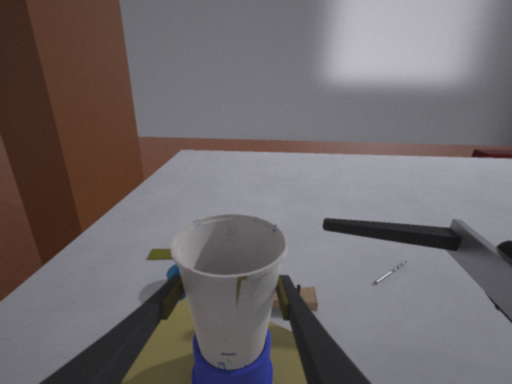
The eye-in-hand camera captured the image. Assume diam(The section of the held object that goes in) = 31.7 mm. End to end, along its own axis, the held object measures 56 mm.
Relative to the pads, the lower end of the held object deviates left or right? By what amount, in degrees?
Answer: 0°
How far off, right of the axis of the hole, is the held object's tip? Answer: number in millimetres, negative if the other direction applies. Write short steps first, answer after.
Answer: Lower end at (232, 338), hole at (232, 337)
Gap along the axis ≈ 0.5 mm
Pushed straight in, it lands at (232, 338)
Its miss has a component of 0.0 px left
Scale that way ≈ 2.06 px/mm
Offset = 0.0 / 2.06 = 0.0 mm
Final answer: 0.0
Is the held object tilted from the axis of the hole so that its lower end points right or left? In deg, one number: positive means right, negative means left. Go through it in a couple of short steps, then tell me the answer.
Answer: Lower end at (232, 338)
50 mm back along its center line: (230, 250)
If it were straight, that would be at (230, 250)
The difference has a component of 0.4 px left
At about 2.4 px/mm, that's 0.4 / 2.4 = 0.2 mm
Its rear end leans asin(0.2 / 50) = 0° that way
Final answer: 0
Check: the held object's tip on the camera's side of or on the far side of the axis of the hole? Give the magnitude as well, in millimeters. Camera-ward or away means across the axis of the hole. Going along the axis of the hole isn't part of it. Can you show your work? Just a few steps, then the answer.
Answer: Lower end at (232, 338), hole at (232, 337)
Gap along the axis ≈ 0.5 mm
Pushed straight in, it lands at (232, 338)
Its miss has a component of 1.7 px towards the camera
Scale that way ≈ 1.76 px/mm
Offset = 1.7 / 1.76 = 1.0 mm
Final answer: Camera's side, 1.0 mm
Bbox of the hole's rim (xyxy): [197, 310, 266, 370]
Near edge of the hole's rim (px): (232, 370)
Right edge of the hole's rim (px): (266, 335)
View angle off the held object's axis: 40°
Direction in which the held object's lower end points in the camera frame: [-0.01, 0.93, 0.37]
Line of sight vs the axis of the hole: 41°
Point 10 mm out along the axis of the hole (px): (231, 321)
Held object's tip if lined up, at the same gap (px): (232, 336)
